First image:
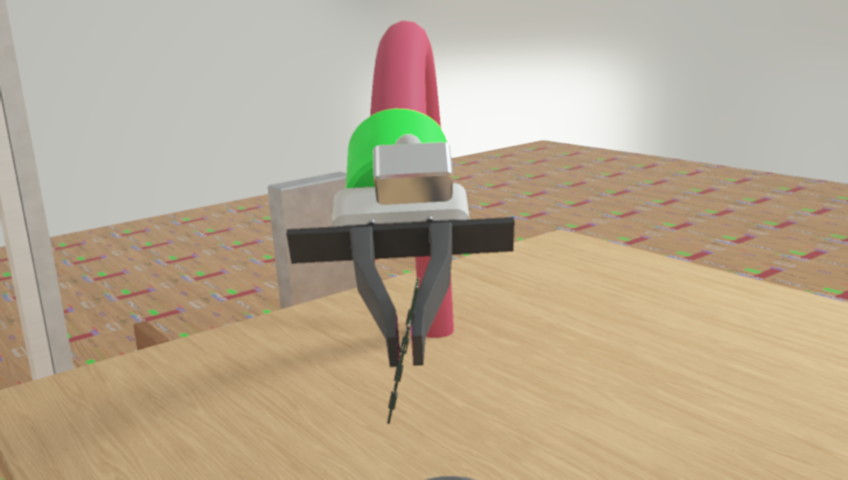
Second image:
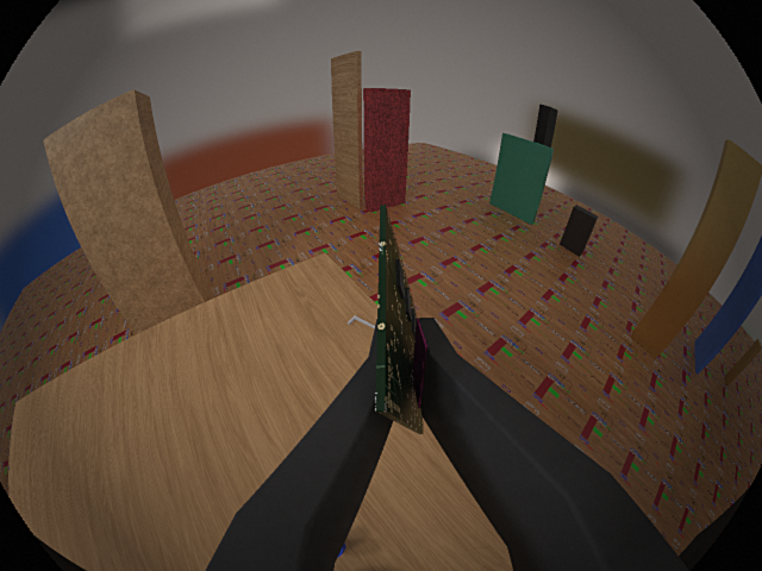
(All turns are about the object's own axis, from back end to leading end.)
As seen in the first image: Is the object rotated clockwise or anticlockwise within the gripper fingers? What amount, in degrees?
Clockwise, 15 degrees
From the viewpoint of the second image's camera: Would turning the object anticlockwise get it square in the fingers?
No
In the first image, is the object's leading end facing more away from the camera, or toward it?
Toward
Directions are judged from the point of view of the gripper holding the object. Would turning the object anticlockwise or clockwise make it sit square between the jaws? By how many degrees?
Clockwise, 15 degrees
